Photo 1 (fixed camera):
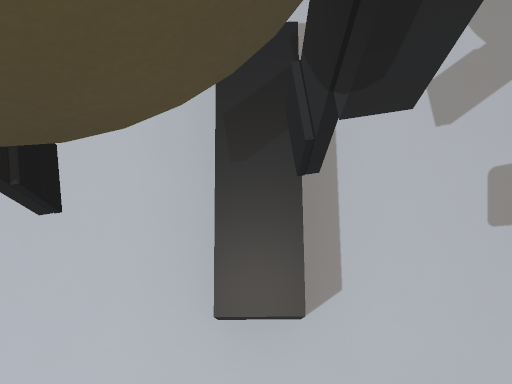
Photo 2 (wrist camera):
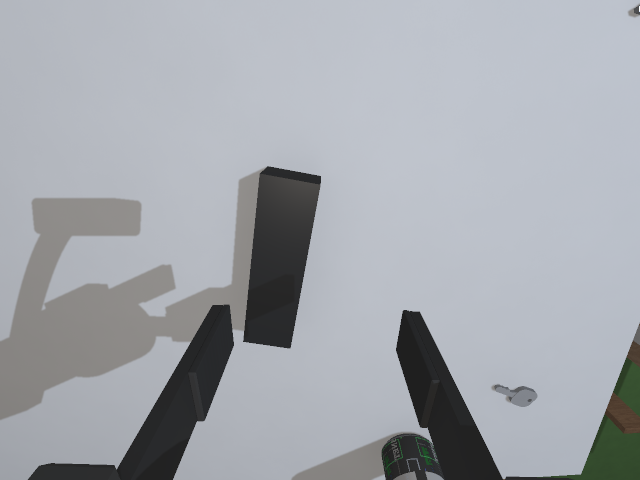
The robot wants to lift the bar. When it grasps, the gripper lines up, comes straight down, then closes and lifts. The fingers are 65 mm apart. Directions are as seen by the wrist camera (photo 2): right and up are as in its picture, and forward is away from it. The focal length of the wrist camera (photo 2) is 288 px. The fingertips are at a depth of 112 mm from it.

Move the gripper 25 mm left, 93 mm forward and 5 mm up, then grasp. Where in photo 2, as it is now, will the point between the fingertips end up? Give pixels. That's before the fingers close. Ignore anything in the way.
(282, 280)

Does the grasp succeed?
Yes.

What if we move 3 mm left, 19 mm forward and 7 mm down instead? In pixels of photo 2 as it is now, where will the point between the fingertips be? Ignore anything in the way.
(308, 330)

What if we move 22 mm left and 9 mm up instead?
(258, 303)

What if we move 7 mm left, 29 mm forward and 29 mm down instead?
(301, 367)
